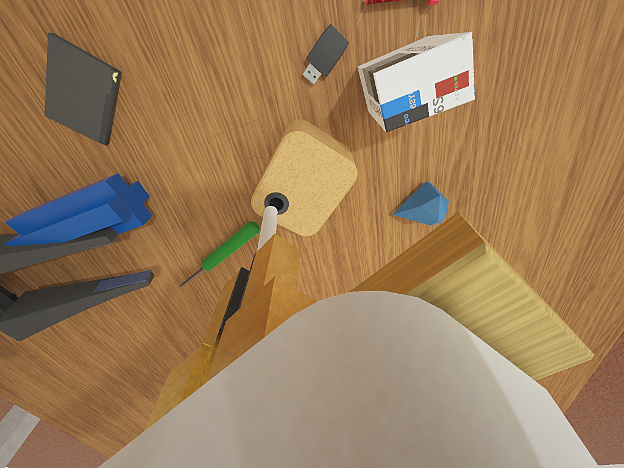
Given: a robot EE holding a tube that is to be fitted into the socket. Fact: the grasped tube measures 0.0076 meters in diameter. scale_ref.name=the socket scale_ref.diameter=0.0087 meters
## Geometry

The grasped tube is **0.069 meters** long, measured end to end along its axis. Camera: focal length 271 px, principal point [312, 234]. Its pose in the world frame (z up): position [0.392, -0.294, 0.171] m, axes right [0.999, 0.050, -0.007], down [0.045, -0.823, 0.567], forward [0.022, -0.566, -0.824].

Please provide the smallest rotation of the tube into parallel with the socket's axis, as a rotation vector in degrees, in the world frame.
[5, -5, 0]
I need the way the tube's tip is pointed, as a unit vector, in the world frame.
[-0.08, -0.09, -0.99]
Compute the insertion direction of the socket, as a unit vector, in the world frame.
[0.00, 0.00, -1.00]
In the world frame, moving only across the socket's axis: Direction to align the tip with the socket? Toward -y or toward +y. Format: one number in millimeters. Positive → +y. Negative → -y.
1.5
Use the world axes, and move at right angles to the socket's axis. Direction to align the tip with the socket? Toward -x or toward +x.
+x
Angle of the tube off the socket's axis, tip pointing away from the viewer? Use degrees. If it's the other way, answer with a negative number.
6.3
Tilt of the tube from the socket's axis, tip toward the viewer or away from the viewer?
away
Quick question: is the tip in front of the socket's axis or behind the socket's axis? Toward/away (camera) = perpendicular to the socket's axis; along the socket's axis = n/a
behind
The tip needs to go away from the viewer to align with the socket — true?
no
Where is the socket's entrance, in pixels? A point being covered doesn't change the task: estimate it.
[276, 204]
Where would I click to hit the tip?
[270, 212]
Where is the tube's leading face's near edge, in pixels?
[272, 206]
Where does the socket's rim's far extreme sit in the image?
[274, 210]
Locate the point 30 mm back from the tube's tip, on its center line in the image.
[267, 238]
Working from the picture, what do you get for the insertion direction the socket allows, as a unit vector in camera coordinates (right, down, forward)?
[0.01, -0.57, 0.82]
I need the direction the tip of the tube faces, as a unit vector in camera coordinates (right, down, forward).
[-0.08, -0.49, 0.87]
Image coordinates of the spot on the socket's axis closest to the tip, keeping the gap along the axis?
[275, 209]
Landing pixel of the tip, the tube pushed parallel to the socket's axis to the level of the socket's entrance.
[272, 206]
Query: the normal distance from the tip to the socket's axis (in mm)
2.9 mm
